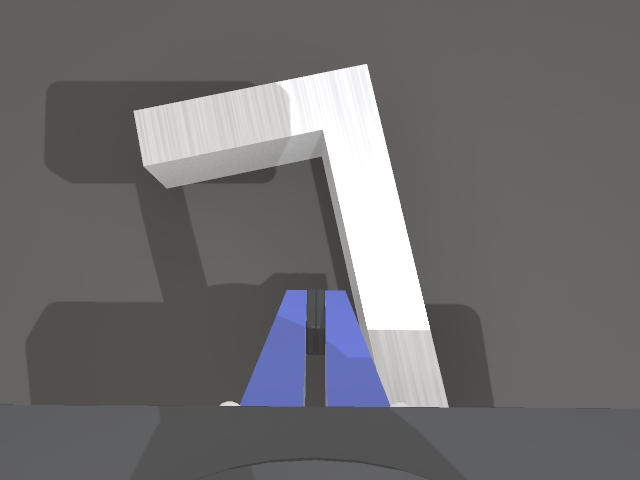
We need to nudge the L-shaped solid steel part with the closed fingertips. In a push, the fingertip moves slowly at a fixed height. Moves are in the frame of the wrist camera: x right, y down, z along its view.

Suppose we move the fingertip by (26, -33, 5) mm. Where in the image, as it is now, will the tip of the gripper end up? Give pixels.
(401, 191)

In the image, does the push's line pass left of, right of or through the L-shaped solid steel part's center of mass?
Right of it

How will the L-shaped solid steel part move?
It slides, and turns counterclockwise by about 30° (seen from above).
